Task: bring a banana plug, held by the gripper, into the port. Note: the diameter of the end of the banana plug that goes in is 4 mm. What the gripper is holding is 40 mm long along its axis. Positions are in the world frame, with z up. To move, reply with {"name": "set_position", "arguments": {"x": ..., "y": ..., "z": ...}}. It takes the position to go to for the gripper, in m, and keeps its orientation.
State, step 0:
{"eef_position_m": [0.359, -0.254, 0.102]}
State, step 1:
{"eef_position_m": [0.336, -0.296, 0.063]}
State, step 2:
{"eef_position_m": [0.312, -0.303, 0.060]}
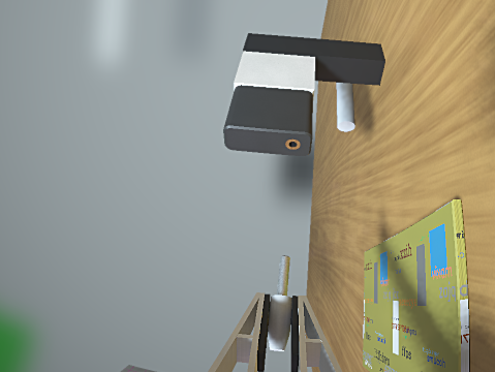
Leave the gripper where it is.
{"name": "set_position", "arguments": {"x": 0.312, "y": -0.303, "z": 0.060}}
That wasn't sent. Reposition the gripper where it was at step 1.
{"name": "set_position", "arguments": {"x": 0.336, "y": -0.296, "z": 0.063}}
